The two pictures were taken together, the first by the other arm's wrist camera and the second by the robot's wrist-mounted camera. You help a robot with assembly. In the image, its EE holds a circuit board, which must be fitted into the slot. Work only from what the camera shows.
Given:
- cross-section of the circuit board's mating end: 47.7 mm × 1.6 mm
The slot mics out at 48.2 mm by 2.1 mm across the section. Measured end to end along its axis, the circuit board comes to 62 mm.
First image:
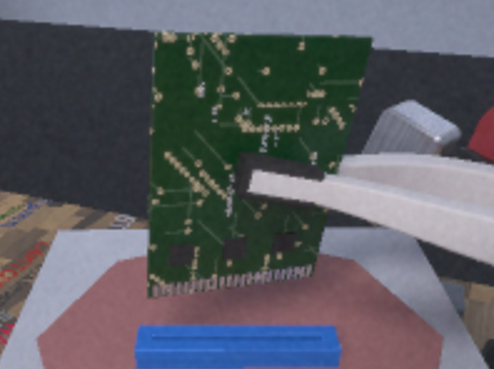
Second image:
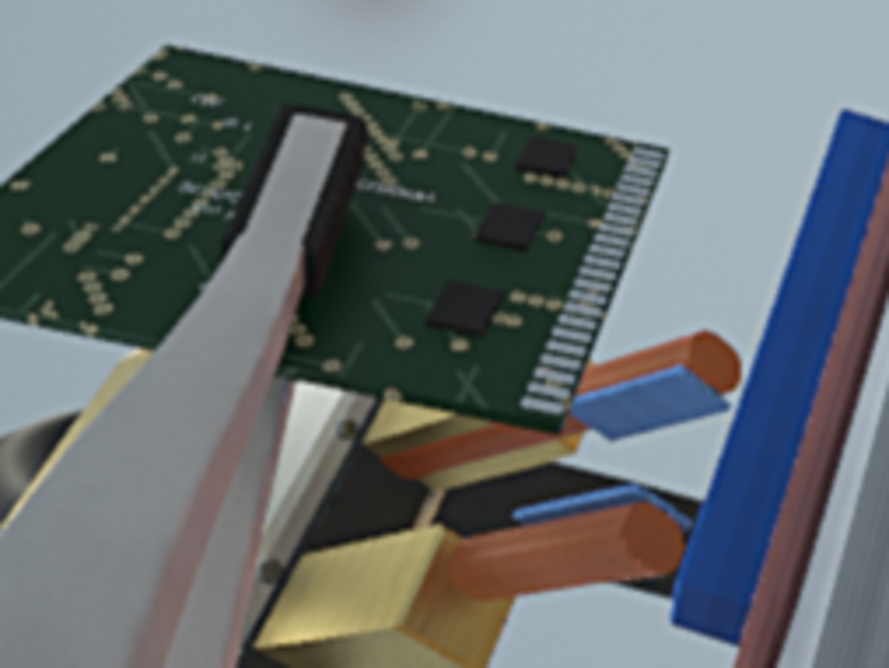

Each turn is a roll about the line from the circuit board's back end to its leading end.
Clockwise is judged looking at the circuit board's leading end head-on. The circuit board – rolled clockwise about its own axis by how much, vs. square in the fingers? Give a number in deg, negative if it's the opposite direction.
11

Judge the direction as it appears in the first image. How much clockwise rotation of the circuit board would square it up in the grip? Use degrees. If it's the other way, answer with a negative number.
11

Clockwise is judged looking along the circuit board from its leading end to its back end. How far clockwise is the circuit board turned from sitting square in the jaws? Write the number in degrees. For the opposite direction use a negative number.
11

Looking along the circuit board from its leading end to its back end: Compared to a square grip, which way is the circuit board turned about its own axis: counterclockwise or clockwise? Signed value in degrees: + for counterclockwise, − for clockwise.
-11
